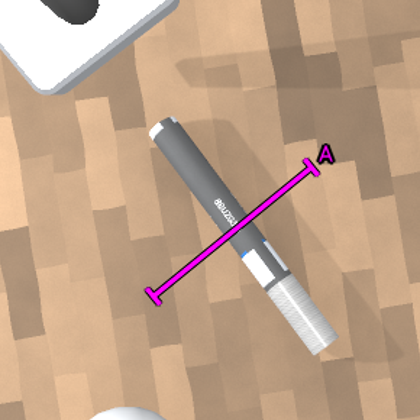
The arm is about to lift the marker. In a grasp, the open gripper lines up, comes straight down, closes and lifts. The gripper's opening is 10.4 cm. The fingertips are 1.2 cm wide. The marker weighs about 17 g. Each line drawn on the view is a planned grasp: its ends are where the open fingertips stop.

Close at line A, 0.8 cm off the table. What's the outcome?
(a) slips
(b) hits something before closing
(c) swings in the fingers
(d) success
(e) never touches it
d
